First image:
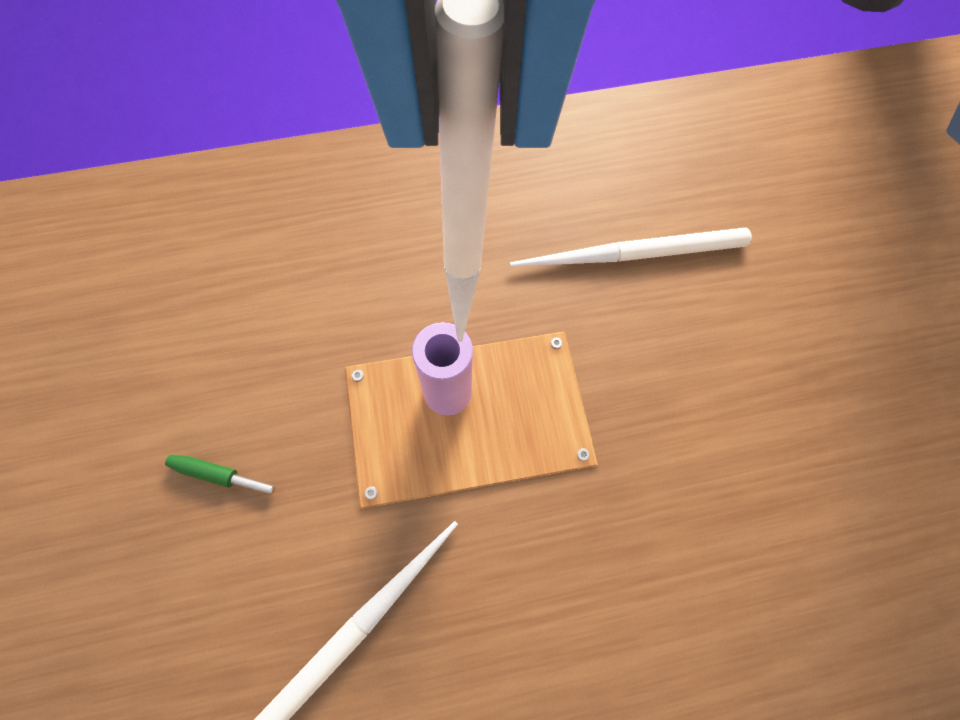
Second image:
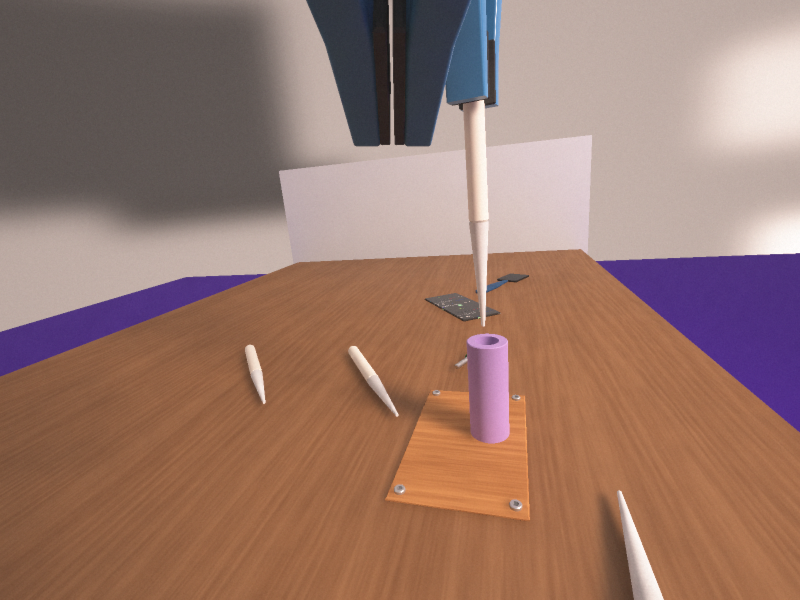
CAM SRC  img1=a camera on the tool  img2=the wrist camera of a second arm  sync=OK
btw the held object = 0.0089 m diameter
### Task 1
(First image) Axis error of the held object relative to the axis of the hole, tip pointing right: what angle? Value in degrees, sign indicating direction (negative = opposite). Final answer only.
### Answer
-1.3

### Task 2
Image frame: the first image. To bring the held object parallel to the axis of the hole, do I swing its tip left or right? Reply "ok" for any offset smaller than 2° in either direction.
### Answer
ok

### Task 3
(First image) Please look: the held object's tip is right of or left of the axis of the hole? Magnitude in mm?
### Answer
6.2 mm right

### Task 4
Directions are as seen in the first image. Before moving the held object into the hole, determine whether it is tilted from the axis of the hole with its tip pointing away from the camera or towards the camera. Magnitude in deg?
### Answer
0.3° away

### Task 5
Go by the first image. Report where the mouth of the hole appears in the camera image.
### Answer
(442, 350)

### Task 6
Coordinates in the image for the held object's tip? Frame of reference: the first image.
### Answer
(460, 339)

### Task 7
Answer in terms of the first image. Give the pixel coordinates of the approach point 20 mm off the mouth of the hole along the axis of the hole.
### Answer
(439, 328)

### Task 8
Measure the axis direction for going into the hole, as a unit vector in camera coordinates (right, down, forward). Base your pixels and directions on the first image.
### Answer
[-0.02, 0.32, 0.95]

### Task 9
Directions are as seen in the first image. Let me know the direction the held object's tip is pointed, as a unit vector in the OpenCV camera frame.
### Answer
[-0.05, 0.32, 0.95]

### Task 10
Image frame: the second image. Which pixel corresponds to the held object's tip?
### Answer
(483, 325)

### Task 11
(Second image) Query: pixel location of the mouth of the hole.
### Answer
(486, 340)

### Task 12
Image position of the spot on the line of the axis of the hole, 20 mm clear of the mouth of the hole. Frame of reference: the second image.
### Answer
(485, 303)

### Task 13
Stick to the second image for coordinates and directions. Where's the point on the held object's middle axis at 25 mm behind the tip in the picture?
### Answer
(481, 277)

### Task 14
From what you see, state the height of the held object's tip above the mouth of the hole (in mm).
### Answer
10.3

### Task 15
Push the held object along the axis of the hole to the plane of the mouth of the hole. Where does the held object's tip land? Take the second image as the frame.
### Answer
(483, 345)

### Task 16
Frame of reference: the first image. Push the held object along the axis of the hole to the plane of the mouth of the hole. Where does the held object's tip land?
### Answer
(460, 350)

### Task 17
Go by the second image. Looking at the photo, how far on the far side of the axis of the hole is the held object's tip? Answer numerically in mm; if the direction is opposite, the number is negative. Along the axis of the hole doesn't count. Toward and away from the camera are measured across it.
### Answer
-6.1

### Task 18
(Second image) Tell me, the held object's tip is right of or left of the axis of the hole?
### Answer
Left

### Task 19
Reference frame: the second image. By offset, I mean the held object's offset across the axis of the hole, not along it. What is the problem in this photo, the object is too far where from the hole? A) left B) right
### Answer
A
